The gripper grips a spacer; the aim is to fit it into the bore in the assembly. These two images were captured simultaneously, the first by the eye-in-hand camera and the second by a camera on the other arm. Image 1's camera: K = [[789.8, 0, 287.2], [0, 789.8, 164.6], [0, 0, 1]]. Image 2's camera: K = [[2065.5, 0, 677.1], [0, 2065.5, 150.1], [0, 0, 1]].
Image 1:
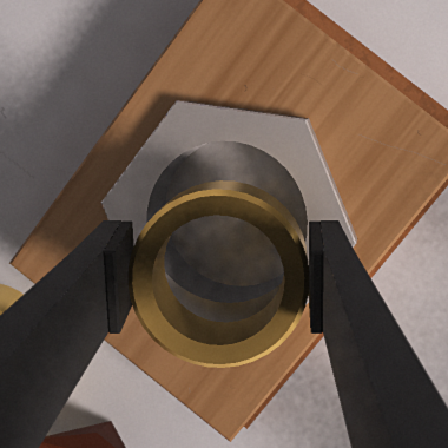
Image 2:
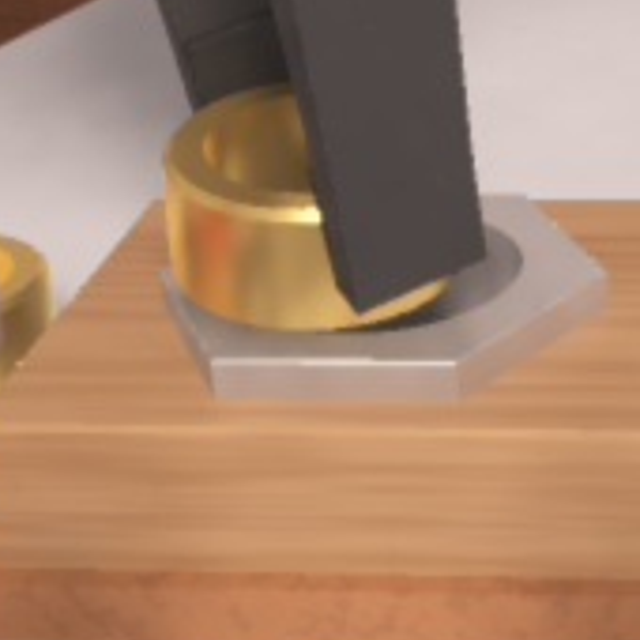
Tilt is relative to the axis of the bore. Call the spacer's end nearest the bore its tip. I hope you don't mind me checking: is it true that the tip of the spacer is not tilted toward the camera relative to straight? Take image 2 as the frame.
Yes
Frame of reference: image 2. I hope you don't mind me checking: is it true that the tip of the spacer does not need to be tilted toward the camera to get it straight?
No
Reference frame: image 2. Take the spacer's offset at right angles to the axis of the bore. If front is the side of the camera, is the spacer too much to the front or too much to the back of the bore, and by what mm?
Too much to the front, 3.8 mm.
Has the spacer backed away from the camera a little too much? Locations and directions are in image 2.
No
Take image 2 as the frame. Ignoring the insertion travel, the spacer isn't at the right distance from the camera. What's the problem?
It's too close to the camera.
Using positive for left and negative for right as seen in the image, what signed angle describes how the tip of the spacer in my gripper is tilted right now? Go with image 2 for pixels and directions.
3°
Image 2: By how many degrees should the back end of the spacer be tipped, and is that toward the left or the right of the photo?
3°, toward the left.
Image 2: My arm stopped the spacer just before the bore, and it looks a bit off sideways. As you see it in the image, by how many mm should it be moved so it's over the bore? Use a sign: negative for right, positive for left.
-7.7 mm
